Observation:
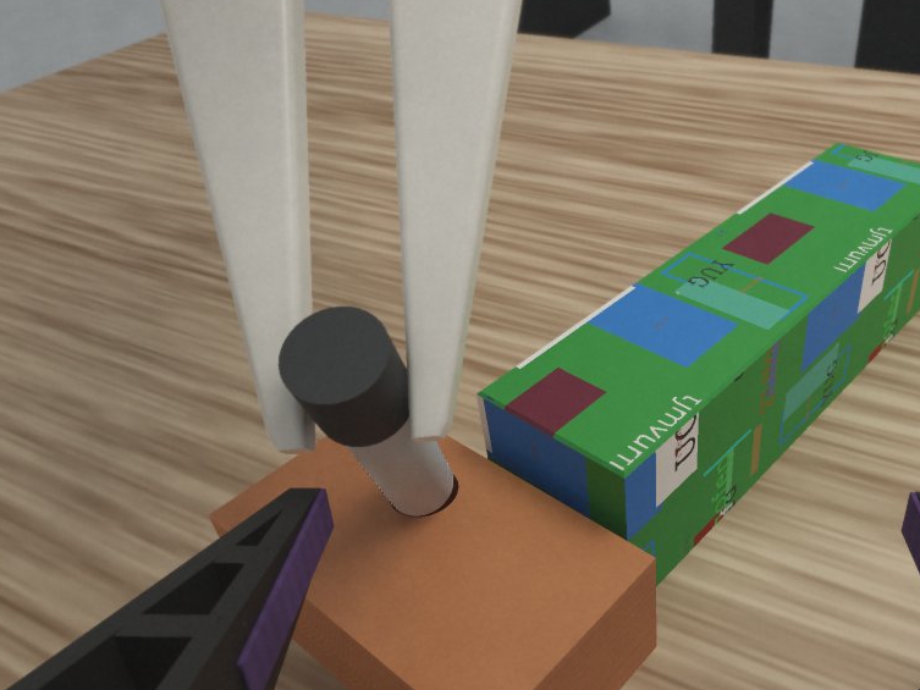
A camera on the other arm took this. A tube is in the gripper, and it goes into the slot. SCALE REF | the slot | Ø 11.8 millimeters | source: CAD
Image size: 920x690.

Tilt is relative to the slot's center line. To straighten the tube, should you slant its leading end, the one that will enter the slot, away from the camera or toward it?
toward
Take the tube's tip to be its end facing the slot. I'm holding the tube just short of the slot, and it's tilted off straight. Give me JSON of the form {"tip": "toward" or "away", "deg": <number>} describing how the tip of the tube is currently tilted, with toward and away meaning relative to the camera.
{"tip": "away", "deg": 23}
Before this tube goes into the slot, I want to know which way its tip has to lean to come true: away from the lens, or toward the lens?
Toward the lens
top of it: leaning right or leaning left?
left
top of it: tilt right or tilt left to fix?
right
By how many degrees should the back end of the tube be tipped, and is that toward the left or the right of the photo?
8°, toward the right.
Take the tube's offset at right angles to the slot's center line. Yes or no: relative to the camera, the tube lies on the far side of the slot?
No
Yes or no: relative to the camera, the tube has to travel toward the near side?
No
